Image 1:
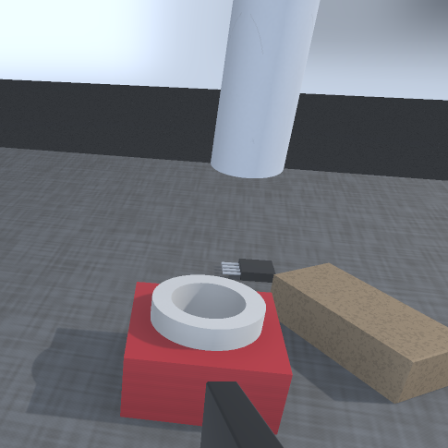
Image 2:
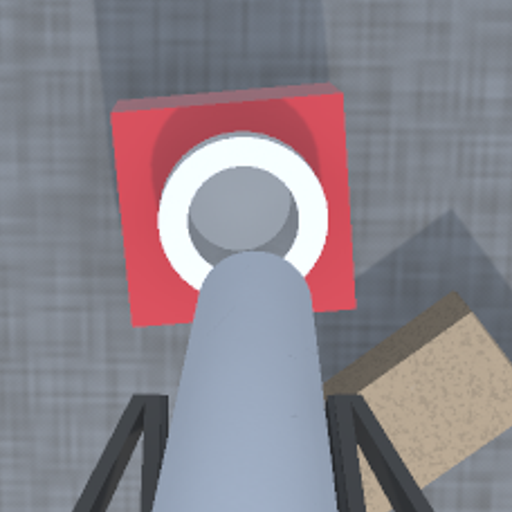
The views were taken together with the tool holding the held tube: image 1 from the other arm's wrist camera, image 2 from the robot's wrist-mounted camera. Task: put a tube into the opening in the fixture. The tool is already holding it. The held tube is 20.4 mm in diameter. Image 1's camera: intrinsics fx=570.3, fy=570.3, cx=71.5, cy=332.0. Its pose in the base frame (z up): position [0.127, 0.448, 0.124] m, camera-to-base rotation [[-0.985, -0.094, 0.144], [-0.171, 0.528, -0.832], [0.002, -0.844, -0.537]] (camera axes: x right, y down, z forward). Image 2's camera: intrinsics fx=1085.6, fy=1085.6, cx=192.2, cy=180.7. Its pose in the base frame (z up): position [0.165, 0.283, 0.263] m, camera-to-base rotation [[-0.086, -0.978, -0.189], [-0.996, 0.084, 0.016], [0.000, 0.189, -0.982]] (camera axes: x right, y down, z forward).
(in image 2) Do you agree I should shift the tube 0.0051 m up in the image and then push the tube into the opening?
No. Tilt the tube's tail end 4 degrees right, pivoting on its tip. Then make that move, and guide it straight in.

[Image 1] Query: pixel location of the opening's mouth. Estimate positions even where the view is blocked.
(208,299)

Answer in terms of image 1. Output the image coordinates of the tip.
(246,165)

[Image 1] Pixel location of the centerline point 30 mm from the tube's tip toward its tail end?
(266,51)

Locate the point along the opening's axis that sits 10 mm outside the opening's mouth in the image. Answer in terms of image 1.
(212,272)

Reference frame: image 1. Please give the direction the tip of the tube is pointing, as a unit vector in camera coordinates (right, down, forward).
[0.01, 0.80, 0.59]

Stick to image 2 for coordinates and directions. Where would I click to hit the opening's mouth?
(243,221)

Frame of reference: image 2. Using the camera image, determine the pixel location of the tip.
(254,306)

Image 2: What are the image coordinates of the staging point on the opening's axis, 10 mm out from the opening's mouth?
(245,231)

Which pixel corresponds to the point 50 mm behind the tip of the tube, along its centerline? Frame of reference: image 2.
(249,421)

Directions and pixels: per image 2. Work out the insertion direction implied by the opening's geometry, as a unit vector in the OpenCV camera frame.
[0.00, -0.19, 0.98]

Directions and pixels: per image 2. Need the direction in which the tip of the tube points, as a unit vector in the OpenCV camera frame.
[0.07, -0.20, 0.98]

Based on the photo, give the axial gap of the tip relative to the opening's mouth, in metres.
0.0452 m

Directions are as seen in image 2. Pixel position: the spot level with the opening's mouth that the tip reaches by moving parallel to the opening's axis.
(243,243)

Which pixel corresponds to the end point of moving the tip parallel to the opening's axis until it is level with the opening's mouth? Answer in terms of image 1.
(223,301)

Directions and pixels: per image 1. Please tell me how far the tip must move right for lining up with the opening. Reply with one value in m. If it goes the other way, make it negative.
-0.0051
